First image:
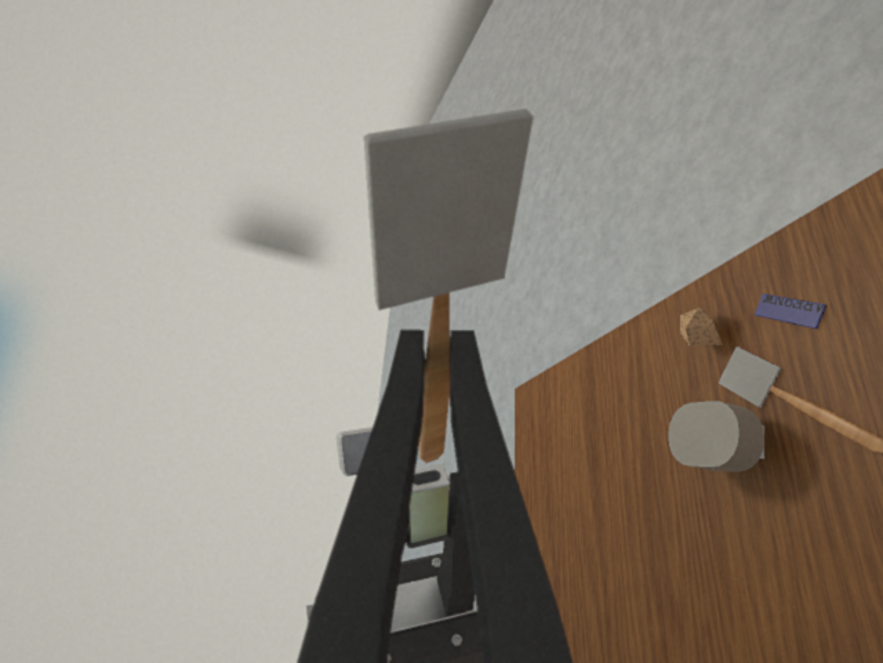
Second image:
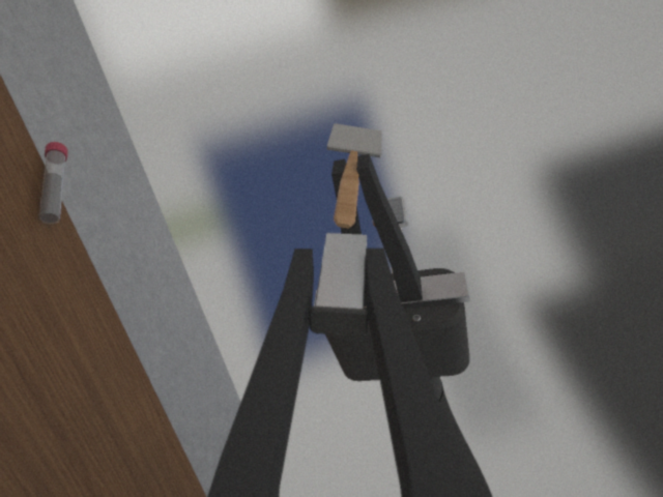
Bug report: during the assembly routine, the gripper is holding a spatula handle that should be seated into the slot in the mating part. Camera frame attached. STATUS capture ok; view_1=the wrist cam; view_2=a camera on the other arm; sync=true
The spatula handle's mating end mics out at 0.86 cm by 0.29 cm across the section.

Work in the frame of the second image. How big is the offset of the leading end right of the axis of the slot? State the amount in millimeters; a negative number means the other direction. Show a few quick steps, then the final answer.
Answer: Leading end at (343,225), slot at (346,242)
Gap along the axis ≈ 9.9 mm
Pushed straight in, it lands at (341,241)
Its miss has a component of 5.1 px left
Scale that way ≈ 2.71 px/mm
Offset = 5.1 / 2.71 = 1.9 mm
Final answer: -1.9

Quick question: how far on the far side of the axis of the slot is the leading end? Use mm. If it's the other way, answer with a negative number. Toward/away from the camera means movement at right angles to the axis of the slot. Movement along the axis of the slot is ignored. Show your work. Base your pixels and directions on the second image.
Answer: Leading end at (343,225), slot at (346,242)
Gap along the axis ≈ 9.9 mm
Pushed straight in, it lands at (341,241)
Its miss has a component of 0.3 px toward the camera
Scale that way ≈ 2.09 px/mm
Offset = 0.3 / 2.09 = 0.1 mm
Final answer: -0.1

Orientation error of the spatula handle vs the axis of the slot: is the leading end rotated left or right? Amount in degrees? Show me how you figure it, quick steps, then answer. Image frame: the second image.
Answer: Leading end at (343,225)
50 mm back along its center line: (351,172)
If it were straight, that would be at (350,162)
The difference has a component of 1.3 px right
At about 2.06 px/mm, that's 1.3 / 2.06 = 0.6 mm
Its tail end leans asin(0.6 / 50) = 1° that way, so its leading end points left
Final answer: Left, 1°

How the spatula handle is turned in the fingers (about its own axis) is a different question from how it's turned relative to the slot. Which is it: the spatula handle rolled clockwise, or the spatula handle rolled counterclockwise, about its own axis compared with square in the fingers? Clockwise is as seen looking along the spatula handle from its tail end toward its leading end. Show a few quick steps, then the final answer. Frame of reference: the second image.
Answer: Across its leading end, its midline runs from (336,224) to (350,226)
Square in the fingers, that would run from (337,226) to (349,224)
So it's rolled about 22° counterclockwise
Final answer: Counterclockwise

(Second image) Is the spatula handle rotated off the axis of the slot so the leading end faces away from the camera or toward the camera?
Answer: Toward

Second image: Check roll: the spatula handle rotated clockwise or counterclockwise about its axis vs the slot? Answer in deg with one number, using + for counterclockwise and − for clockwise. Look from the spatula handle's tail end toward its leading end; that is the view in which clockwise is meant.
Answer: 7

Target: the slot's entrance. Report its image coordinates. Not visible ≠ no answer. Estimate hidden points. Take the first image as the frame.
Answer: (426,477)

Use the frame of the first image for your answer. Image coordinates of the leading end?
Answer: (431,459)

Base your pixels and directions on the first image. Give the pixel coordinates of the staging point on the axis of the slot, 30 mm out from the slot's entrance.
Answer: (426,423)

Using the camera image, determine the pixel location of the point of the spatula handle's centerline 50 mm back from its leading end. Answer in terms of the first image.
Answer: (437,368)

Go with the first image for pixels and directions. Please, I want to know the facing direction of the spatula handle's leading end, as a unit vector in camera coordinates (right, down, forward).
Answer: [-0.04, 0.66, 0.75]

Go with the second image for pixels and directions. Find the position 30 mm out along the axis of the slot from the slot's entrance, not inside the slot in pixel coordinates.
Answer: (351,197)

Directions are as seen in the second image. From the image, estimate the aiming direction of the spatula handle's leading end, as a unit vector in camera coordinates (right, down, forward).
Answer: [-0.10, 0.56, -0.82]

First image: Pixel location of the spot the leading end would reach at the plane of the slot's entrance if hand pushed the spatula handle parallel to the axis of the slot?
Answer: (431,475)

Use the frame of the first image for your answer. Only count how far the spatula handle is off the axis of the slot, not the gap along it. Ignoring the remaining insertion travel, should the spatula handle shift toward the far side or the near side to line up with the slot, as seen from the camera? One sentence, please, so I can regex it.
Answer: It should shift toward the near side.

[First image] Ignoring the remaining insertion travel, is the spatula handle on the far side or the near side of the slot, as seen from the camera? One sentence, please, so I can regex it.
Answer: It is on the far side.
